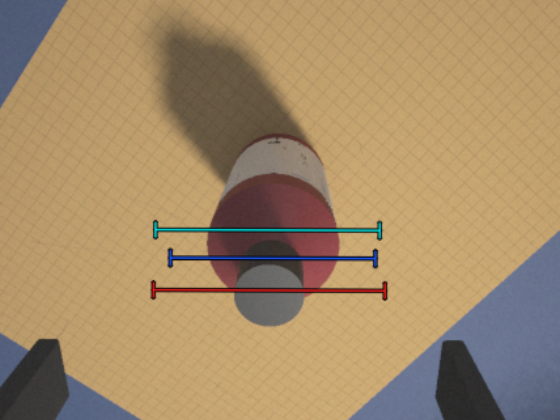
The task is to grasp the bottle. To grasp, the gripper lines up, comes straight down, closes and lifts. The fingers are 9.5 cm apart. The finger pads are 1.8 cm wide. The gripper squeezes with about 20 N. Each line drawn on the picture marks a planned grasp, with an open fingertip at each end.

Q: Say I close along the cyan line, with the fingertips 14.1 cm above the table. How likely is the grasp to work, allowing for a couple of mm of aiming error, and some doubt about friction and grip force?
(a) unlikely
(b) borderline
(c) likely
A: a
